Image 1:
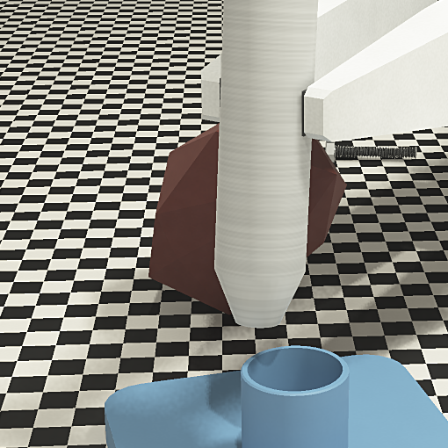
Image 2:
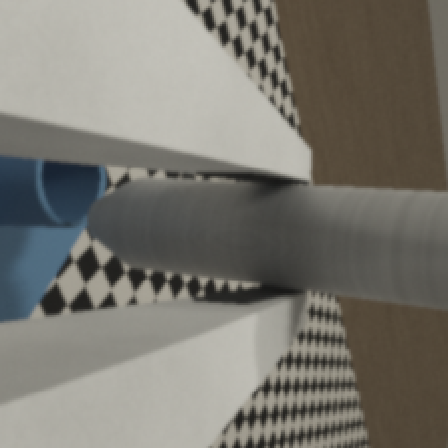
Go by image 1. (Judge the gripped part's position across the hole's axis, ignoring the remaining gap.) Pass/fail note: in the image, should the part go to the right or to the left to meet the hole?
To the right

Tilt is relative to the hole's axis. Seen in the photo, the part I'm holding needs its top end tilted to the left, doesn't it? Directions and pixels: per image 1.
Yes

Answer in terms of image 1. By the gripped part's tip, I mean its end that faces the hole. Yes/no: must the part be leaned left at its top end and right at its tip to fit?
yes

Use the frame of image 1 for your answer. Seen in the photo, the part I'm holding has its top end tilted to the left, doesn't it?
No

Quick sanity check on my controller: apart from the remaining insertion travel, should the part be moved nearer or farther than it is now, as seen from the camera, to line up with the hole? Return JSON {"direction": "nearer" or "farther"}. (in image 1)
{"direction": "nearer"}

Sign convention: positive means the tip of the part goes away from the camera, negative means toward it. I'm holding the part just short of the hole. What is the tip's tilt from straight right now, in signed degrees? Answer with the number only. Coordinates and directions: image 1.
-9

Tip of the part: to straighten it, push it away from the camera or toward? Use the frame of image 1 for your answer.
Away
